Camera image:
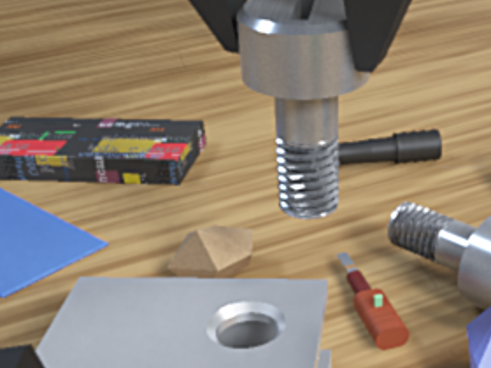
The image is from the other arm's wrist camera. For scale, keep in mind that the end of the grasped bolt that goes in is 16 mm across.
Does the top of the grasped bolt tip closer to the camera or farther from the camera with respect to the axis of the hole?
Closer
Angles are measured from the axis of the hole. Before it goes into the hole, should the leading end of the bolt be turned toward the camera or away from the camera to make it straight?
toward
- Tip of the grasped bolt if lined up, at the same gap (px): [236, 247]
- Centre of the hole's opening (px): [246, 324]
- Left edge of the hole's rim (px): [214, 327]
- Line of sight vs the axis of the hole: 54°
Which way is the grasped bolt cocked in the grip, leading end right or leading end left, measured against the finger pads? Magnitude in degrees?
Left, 2°
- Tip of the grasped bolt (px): [308, 205]
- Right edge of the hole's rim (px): [278, 321]
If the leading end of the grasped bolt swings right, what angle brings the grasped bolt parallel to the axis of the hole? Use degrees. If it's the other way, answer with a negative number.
2
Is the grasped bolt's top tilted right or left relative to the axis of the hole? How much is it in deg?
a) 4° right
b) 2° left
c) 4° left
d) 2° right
d
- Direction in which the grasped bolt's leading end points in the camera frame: [0.01, 0.80, 0.60]
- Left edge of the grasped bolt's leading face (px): [281, 207]
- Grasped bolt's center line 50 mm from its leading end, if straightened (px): [296, 9]
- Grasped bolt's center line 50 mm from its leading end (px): [304, 10]
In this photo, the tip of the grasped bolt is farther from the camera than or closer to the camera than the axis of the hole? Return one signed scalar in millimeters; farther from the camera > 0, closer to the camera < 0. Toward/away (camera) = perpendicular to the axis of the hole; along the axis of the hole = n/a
18.4
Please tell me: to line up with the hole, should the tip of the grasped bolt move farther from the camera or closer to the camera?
Closer
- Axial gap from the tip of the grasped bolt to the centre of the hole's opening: 23.1 mm
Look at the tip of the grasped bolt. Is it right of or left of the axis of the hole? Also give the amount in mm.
Right, 19.0 mm
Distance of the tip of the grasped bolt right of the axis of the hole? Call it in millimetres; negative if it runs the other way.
19.0
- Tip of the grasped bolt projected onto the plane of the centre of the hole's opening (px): [313, 279]
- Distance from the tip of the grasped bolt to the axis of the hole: 26.5 mm
